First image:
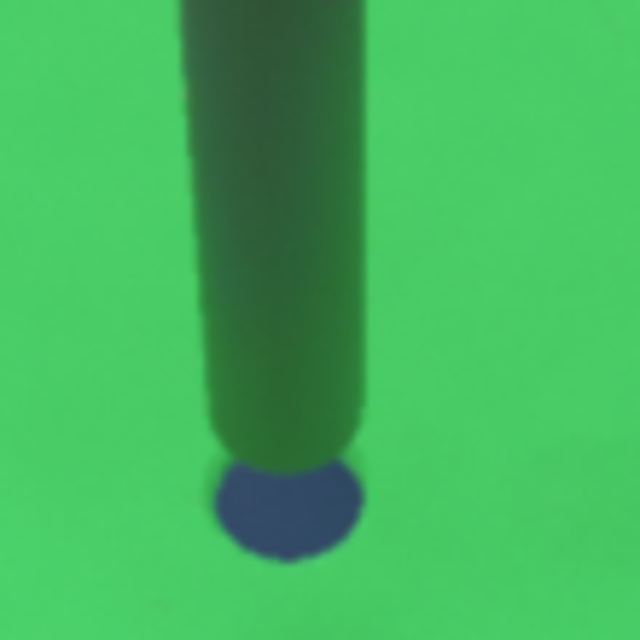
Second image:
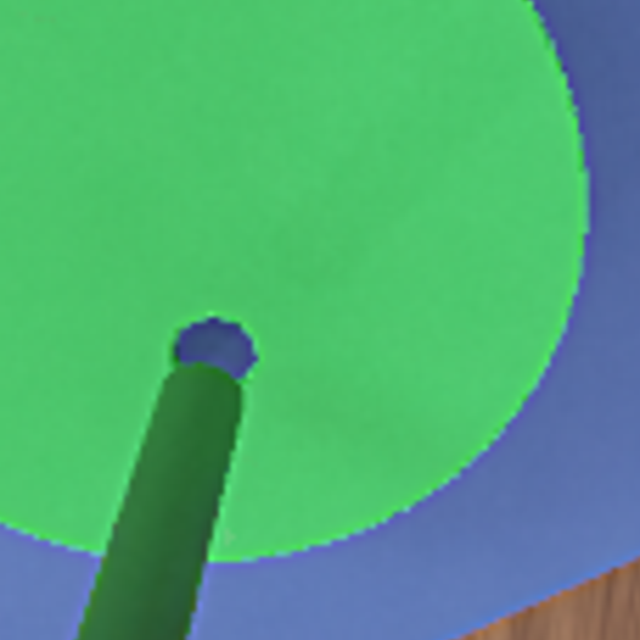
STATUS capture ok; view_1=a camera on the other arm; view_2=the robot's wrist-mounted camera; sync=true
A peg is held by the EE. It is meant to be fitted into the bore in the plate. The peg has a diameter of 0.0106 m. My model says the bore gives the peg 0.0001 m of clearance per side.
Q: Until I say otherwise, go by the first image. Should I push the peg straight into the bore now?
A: Yes. It's lined up and straight, so slide it straight in.
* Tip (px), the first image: (285, 405)
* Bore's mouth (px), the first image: (288, 491)
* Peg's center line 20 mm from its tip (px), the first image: (279, 232)
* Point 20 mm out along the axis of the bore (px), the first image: (283, 333)
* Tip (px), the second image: (202, 399)
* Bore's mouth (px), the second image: (214, 356)
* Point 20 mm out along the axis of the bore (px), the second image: (191, 436)
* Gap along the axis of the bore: 11 mm
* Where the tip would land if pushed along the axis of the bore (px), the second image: (214, 356)
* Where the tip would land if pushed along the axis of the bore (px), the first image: (288, 490)
